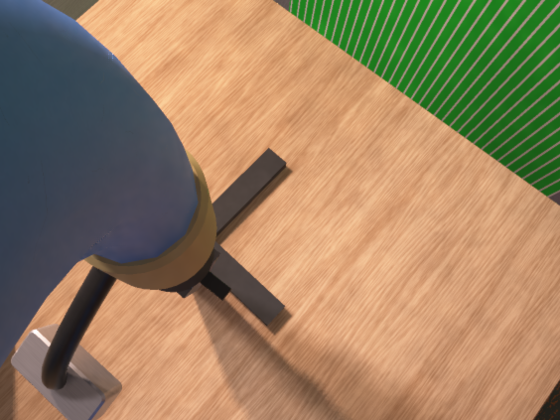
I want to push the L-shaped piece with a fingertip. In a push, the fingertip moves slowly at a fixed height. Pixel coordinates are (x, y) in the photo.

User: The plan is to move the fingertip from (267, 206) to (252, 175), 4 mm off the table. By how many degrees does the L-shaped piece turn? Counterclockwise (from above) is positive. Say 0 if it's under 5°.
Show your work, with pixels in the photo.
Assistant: In the photo, it goes mostly up.
The center of mass is at (235, 234).
The push's line passes right of the center of mass.
Pushing up, right of the center of mass, turns it counterclockwise.
Answer: 15
